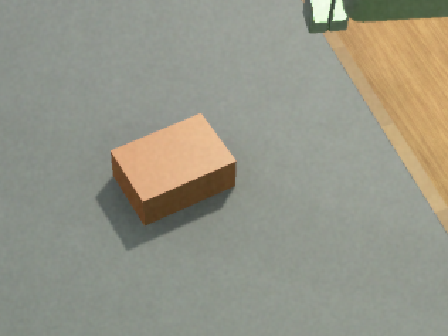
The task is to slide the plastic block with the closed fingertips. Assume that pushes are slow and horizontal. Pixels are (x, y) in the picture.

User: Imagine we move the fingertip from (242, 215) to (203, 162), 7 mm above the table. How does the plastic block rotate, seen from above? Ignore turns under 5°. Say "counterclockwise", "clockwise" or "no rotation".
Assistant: counterclockwise
